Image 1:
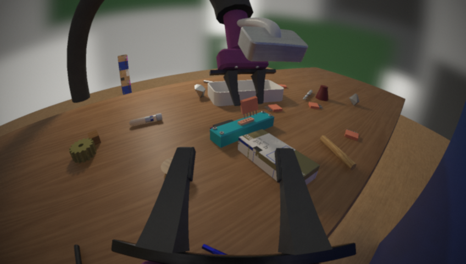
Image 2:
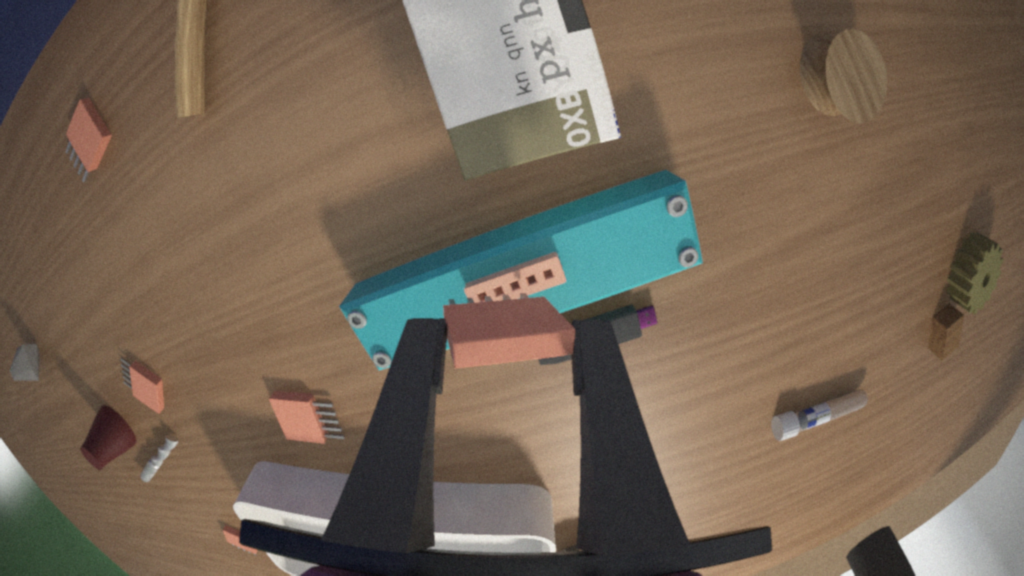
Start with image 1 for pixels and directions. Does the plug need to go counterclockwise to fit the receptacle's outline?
Yes

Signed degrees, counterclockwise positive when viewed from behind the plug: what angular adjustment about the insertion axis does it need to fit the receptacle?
+22

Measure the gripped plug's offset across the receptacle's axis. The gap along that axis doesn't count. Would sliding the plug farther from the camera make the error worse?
Yes

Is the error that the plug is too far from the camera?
Yes

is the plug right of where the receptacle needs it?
yes

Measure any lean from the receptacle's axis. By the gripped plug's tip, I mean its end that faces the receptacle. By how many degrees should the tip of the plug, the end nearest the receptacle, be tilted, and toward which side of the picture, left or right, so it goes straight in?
10° to the left

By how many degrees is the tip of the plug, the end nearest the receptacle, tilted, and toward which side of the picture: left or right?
10° to the right

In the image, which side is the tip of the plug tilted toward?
Right

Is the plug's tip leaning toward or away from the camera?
It's leaning away from the camera.
